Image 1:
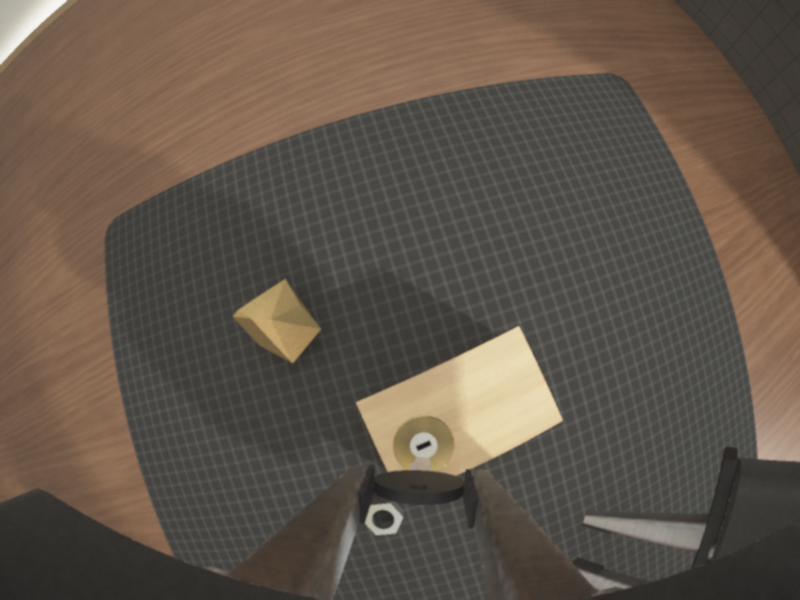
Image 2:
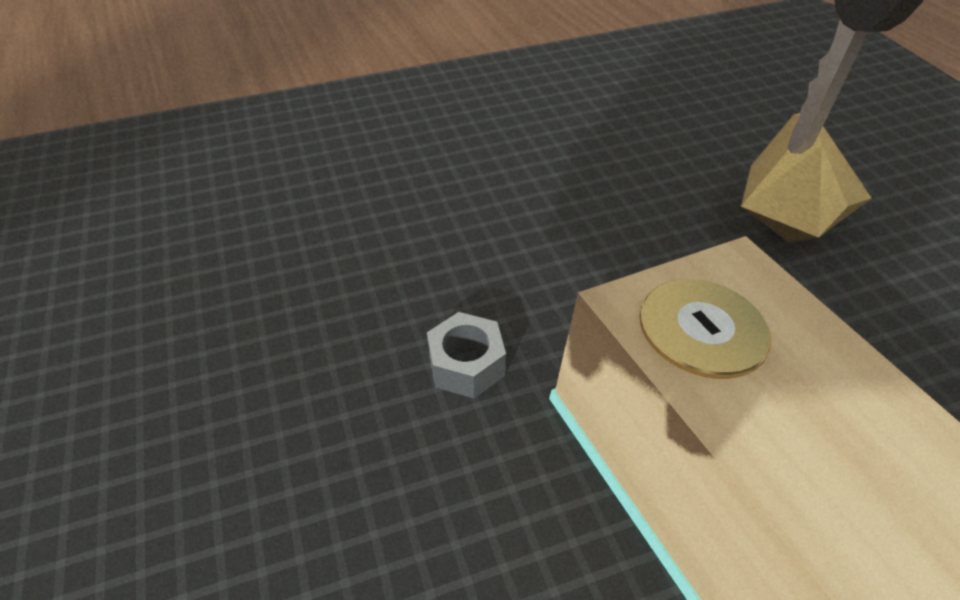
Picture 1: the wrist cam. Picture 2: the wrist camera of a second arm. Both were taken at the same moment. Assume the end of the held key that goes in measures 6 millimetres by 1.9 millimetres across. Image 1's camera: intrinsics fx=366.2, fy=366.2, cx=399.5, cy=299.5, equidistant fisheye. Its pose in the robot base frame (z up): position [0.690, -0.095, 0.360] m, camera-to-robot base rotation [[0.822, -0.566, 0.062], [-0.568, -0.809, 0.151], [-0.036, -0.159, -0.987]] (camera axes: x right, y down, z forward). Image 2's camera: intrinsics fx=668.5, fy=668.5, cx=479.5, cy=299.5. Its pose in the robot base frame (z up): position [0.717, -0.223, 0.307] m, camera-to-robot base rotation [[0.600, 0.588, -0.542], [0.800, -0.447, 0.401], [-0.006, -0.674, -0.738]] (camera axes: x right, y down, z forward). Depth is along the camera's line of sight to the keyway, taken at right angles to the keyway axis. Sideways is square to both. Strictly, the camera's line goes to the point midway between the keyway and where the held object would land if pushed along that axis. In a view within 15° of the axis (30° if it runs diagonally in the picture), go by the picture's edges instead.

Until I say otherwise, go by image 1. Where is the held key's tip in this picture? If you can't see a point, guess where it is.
(420, 459)

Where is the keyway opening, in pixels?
(423, 445)

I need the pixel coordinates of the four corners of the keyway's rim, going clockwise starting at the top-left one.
(415, 446), (429, 440), (431, 445), (417, 451)

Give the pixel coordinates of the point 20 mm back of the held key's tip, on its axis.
(419, 473)

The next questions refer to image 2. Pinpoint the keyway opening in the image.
(706, 322)

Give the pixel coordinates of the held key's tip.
(794, 150)

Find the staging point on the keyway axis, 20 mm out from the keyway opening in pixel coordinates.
(737, 252)

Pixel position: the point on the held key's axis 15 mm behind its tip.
(833, 66)

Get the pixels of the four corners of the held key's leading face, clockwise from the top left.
(787, 147), (798, 147), (801, 153), (790, 153)

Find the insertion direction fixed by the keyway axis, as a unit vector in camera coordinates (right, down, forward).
[-0.06, 0.70, 0.72]

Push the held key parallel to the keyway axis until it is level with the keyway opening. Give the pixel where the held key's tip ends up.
(716, 319)

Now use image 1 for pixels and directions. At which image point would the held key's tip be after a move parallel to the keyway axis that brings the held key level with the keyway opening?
(421, 440)

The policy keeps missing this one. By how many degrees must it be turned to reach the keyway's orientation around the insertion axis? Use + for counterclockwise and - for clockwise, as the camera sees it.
27°

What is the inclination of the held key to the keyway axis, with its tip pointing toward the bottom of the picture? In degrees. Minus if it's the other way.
0

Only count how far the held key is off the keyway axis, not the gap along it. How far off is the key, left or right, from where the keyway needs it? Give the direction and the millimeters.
0.9 mm left

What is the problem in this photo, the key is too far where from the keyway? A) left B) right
A

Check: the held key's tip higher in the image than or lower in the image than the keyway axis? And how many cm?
0.26 cm higher

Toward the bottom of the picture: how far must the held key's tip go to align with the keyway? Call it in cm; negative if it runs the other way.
0.26

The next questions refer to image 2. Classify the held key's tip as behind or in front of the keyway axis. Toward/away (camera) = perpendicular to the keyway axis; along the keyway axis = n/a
behind

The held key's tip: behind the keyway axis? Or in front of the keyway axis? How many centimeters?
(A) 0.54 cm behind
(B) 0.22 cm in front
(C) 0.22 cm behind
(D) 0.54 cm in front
C
